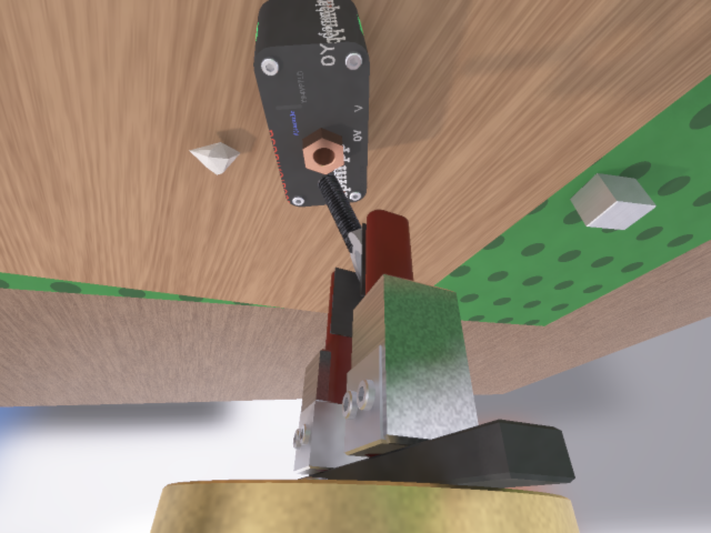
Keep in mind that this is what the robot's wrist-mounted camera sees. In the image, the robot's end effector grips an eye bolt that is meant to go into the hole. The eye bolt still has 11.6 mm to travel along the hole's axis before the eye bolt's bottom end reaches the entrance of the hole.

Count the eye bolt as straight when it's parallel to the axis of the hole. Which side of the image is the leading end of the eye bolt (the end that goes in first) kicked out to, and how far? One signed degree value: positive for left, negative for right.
17°
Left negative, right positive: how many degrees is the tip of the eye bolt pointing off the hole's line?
-17°
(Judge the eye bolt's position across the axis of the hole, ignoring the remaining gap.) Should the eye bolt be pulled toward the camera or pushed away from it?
pulled
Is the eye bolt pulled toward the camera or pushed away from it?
pushed
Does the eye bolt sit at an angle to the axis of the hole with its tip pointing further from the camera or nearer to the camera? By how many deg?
5° nearer
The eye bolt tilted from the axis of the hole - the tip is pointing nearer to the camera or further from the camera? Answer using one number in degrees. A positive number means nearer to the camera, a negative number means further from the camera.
5
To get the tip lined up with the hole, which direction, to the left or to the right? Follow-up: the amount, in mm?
0 mm
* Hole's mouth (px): [324, 157]
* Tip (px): [327, 181]
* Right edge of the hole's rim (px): [334, 156]
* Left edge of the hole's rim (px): [313, 158]
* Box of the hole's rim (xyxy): [313, 148, 334, 165]
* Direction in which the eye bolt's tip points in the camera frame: [-0.39, -0.82, 0.42]
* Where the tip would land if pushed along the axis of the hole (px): [325, 160]
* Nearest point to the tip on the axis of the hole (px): [325, 177]
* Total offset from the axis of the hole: 2 mm
